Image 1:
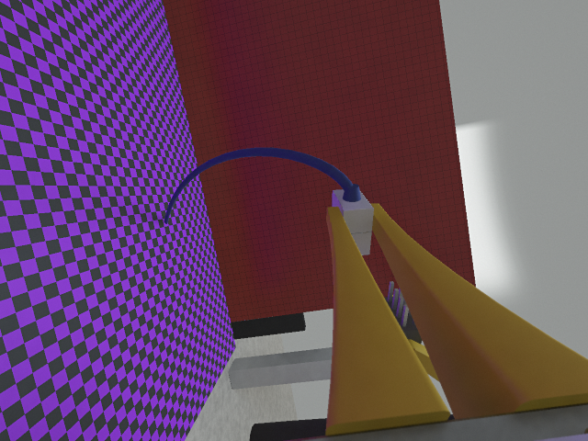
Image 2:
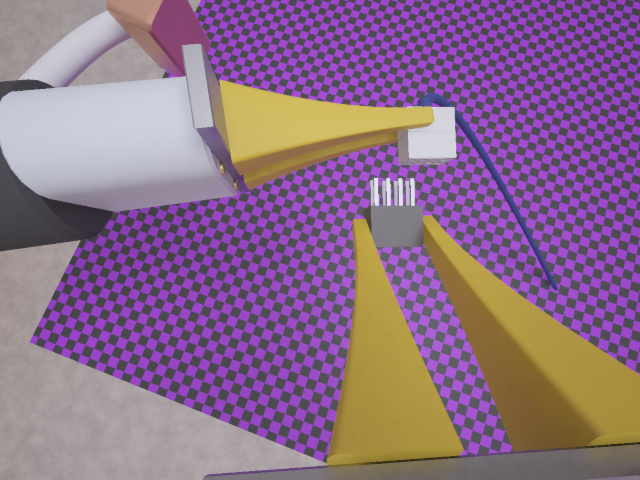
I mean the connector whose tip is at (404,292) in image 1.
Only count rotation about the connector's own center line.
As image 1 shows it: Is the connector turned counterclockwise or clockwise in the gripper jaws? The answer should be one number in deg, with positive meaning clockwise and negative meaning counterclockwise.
-5
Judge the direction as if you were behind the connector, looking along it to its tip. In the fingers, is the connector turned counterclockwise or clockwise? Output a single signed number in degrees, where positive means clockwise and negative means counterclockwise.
5
